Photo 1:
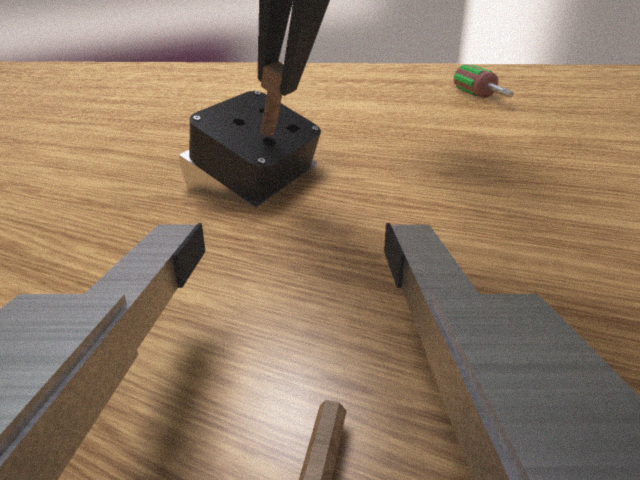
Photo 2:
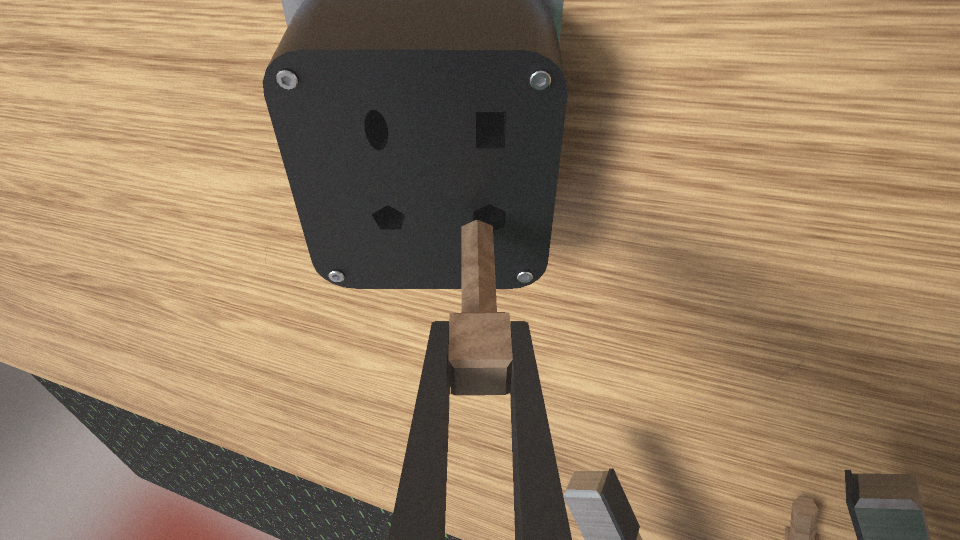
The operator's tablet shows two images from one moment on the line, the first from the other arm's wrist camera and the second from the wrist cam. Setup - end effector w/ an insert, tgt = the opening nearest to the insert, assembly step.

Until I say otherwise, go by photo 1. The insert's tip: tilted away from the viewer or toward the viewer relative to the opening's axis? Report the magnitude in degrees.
away, 2°

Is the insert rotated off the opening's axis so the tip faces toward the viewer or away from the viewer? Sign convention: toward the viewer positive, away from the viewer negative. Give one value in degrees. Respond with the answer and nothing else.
-2

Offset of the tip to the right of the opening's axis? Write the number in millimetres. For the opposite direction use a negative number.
-2.3

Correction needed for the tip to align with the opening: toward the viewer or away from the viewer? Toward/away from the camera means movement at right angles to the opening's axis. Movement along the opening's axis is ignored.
toward

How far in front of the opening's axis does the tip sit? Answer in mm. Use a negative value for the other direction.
-1.5

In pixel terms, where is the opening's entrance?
(269, 141)

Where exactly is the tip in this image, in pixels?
(267, 132)

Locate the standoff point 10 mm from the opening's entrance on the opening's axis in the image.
(272, 126)

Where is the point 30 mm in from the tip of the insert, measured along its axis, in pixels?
(276, 83)

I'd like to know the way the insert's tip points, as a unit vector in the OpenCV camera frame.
[-0.26, 0.63, 0.73]

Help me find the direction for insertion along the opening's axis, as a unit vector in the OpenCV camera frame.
[-0.26, 0.65, 0.71]

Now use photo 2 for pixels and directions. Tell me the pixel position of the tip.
(477, 232)

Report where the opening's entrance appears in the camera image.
(489, 219)

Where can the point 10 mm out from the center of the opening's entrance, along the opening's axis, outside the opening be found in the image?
(489, 249)

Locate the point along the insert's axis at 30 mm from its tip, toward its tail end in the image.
(479, 342)

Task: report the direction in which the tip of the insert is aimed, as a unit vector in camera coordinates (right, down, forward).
[-0.02, -0.74, 0.68]

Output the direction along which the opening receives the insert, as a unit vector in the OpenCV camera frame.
[0.00, -0.72, 0.69]

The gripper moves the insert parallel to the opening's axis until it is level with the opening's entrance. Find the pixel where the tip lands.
(477, 218)

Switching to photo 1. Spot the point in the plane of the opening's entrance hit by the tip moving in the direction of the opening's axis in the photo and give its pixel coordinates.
(265, 139)
